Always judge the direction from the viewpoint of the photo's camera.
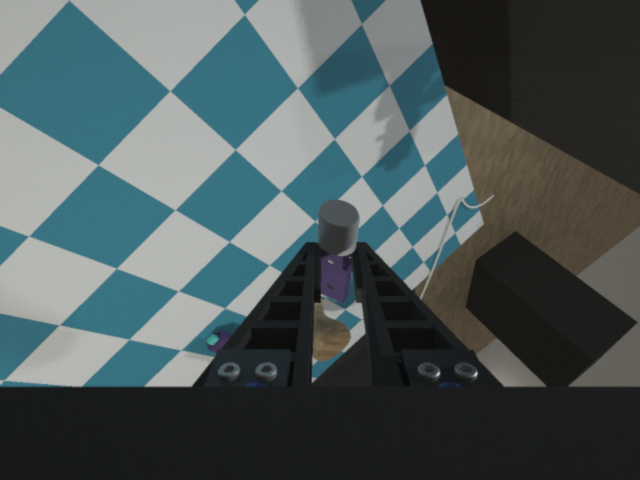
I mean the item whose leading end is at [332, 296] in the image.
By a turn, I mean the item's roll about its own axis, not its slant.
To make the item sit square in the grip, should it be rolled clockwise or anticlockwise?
anticlockwise
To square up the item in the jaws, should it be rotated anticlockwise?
yes
